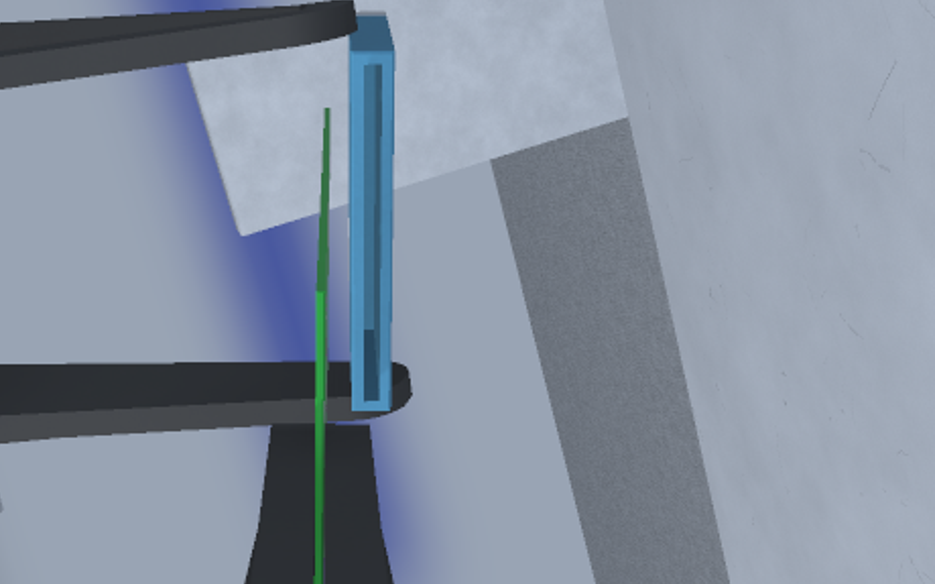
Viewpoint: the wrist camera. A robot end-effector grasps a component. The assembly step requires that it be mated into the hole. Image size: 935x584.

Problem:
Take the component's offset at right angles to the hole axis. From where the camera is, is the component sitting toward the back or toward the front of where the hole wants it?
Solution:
back

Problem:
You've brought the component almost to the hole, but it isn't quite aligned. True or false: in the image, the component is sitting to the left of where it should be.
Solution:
True
